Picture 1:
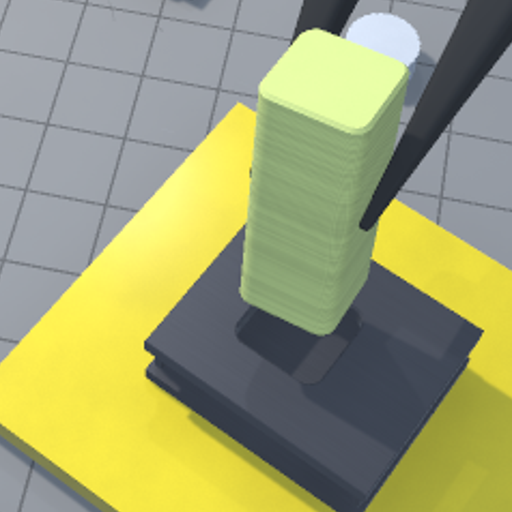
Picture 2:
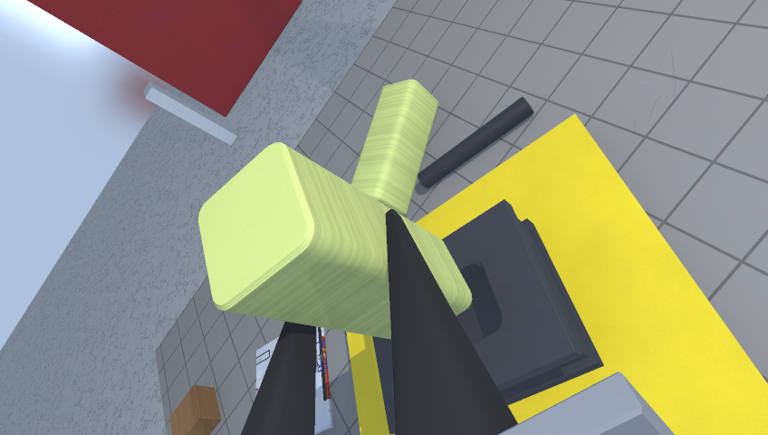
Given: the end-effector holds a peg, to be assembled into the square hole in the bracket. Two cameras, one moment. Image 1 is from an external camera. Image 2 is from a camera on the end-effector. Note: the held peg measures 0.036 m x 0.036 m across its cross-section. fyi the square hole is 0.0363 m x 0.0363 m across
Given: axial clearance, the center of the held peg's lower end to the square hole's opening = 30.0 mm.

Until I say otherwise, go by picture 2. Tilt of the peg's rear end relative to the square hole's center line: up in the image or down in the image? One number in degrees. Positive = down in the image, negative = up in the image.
2
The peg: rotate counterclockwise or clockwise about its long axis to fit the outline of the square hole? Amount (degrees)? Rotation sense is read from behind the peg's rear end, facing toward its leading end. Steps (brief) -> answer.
Across its leading end, its midline runs from x=394, y=309 to x=455, y=267
Matched to the square hole, that would run from x=392, y=305 to x=457, y=271
So it's rolled about 6° counterclockwise
Answer: clockwise, 6°
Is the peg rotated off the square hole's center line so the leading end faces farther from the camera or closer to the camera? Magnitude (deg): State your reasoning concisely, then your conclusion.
If it were straight, the peg would be seen about 41° from end-on
It's seen about 30° from end-on
Its rear end leans 41 - 30 = 11° closer to the camera, so its leading end points farther from the camera
Answer: farther, 11°
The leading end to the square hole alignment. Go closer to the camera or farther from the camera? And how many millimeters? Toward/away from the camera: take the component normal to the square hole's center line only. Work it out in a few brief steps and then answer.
Picture 2: leading end at x=424, y=289, square hole at x=459, y=307
Picture 1: leading end at x=304, y=285, square hole at x=300, y=325
Let g be the gap along the axis, d the offset away from picture 2's camera, and s the offset downward in picture 2
s ≈ -1.2 mm
In picture 2 it looks 16.6 mm out along the axis: 0.59 g + 0.81 d = 16.6
In picture 1 it looks 14.0 mm out along the axis: 0.44 g - 0.85 d + 0.3 s = 14.0
Solving: g = 30.0 mm, d = -1.4 mm
Answer: farther, 1.4 mm
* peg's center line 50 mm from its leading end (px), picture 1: x=318, y=188
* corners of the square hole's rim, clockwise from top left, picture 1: x=287, y=264, x=368, y=316, x=313, y=388, x=231, y=333
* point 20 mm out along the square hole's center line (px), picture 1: x=305, y=300
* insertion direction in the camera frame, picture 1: [-0.04, 0.50, 0.86]
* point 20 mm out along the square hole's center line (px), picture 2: x=434, y=296
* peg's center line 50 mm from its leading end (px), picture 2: x=356, y=263
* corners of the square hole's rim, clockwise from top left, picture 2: x=421, y=292, x=478, y=258, x=504, y=326, x=438, y=359
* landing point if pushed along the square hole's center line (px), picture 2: x=461, y=306
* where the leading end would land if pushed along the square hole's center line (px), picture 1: x=296, y=322
